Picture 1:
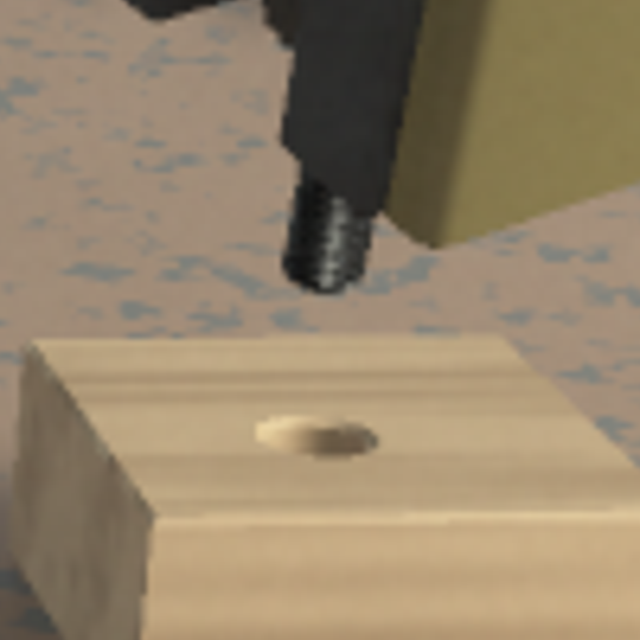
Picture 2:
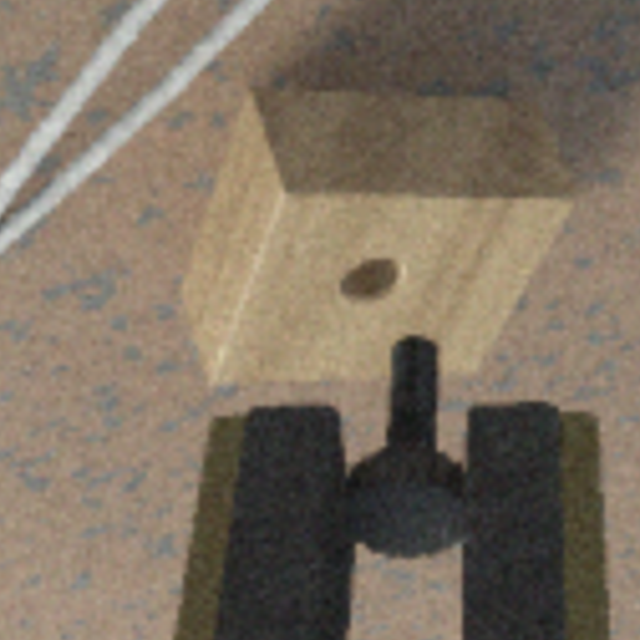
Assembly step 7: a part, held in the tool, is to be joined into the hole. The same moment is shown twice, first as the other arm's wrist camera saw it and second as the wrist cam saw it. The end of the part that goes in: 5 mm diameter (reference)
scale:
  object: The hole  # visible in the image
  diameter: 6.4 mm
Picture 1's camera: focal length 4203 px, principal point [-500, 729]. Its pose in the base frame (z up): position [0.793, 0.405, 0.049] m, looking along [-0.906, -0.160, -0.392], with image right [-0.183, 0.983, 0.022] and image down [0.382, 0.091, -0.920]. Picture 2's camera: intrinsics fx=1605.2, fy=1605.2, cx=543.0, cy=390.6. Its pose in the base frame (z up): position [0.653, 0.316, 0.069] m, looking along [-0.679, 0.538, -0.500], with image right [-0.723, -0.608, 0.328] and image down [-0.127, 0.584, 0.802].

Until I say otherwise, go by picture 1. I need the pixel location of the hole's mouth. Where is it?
[317, 436]
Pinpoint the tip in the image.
[322, 271]
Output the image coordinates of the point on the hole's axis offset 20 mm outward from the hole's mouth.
[351, 105]
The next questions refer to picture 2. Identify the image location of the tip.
[416, 350]
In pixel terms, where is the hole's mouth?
[373, 280]
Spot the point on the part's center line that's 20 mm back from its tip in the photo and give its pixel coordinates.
[408, 502]
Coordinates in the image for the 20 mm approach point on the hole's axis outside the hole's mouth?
[429, 435]
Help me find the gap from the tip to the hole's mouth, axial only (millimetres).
9.6 mm
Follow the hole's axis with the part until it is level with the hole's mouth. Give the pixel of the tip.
[390, 279]
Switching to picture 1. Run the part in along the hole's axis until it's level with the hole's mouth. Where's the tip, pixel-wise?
[306, 426]
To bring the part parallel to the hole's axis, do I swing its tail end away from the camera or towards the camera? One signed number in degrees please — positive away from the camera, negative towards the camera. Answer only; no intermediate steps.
21
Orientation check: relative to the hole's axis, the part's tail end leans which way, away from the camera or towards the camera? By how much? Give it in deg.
towards, 21 deg
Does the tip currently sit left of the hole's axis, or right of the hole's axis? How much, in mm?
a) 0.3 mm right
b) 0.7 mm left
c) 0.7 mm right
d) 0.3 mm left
b
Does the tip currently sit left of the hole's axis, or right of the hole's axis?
left
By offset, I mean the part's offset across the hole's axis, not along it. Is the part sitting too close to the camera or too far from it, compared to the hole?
Too far
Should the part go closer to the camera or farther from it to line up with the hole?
Closer
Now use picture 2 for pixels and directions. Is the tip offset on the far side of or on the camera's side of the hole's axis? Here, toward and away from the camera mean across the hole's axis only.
far side
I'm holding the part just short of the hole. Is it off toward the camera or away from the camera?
It's off away from the camera.
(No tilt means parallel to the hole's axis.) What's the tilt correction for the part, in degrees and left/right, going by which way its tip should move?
16° left
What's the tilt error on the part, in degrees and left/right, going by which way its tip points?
16° right
